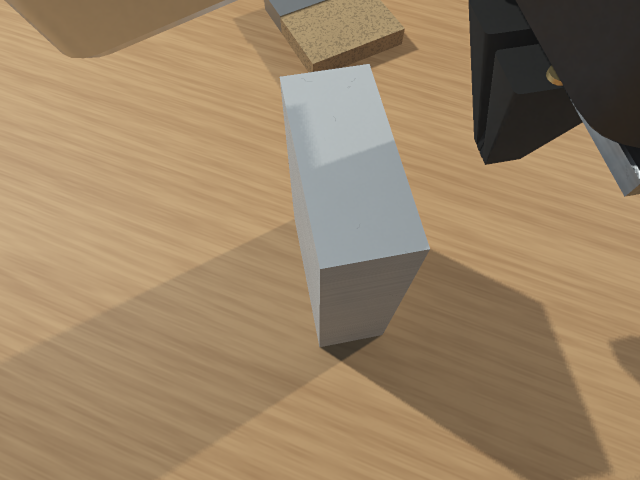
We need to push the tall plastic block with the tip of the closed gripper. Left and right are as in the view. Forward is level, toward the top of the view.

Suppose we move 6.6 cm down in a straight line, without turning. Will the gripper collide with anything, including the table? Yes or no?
No
